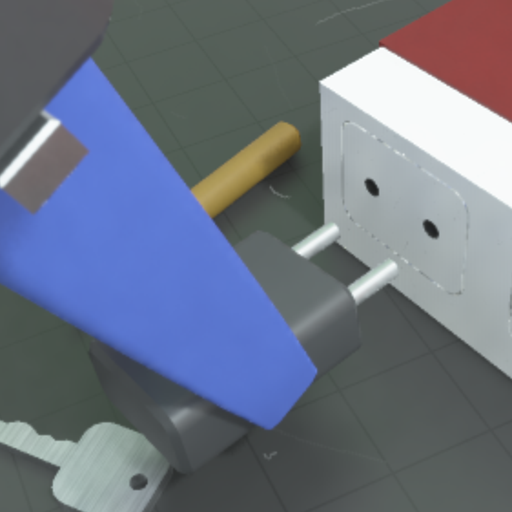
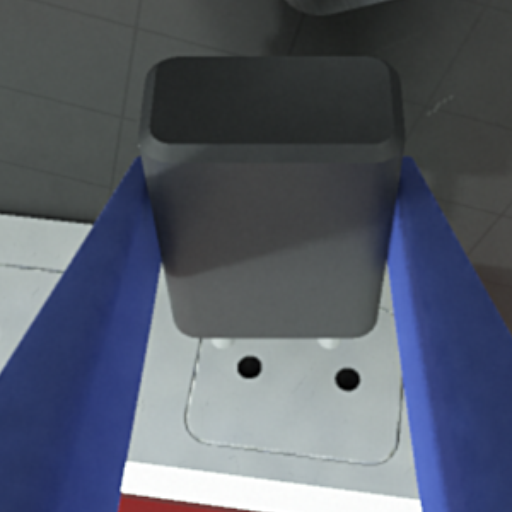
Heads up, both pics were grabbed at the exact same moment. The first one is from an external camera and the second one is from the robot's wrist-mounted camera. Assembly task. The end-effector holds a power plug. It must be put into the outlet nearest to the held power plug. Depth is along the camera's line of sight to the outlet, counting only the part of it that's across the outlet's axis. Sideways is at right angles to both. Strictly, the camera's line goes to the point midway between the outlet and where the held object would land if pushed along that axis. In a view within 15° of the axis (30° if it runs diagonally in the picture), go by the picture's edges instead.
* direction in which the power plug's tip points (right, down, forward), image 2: [0.00, 0.59, 0.81]
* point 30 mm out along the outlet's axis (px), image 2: (298, 300)
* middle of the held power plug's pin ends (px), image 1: (364, 247)
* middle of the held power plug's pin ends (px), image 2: (276, 339)
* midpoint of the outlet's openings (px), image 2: (298, 373)
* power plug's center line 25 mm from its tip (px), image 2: (275, 262)
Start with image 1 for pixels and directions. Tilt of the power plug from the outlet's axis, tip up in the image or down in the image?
up
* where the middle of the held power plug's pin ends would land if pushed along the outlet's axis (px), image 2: (278, 373)
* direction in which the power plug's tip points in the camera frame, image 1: [0.79, -0.49, 0.38]
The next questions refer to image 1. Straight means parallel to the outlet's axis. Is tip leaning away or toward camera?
toward
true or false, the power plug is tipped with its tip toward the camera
true
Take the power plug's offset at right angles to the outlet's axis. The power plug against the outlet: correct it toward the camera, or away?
away
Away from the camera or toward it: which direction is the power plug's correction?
Away from the camera.
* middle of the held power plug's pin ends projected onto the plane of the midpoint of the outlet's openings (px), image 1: (412, 214)
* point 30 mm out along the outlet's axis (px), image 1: (301, 272)
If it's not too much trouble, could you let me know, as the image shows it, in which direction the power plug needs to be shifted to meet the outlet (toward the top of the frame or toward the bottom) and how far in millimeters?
Toward the top of the frame, 2.8 mm
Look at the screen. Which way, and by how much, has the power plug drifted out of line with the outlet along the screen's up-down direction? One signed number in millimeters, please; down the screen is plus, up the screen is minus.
+2.8 mm
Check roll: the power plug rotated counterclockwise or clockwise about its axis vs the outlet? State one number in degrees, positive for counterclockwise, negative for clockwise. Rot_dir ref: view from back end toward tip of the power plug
+7.8
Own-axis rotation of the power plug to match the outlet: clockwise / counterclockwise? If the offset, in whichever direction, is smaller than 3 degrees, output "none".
clockwise
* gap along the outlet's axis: 15.1 mm
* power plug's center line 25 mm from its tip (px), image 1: (277, 308)
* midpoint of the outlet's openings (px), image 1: (400, 207)
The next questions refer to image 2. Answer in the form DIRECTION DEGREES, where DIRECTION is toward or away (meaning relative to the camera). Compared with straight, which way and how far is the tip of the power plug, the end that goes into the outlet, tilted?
toward 3.0
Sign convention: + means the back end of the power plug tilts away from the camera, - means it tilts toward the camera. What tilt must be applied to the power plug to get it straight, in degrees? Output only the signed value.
-3.0
